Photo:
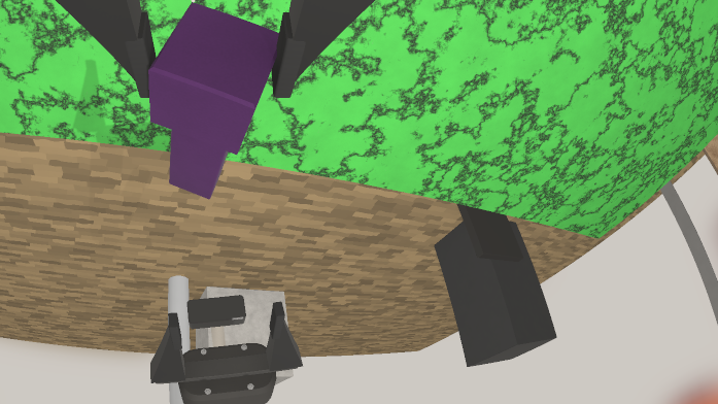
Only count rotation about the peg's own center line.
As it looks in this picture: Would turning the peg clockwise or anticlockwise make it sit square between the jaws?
Anticlockwise
